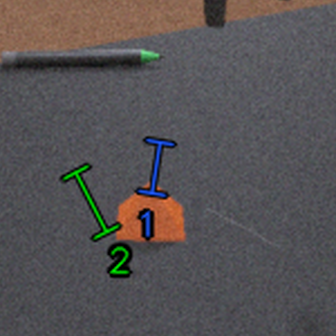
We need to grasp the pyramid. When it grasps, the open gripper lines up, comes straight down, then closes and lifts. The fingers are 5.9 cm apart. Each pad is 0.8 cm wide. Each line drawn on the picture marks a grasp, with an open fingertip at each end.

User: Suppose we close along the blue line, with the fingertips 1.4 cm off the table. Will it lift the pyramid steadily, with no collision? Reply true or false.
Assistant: false
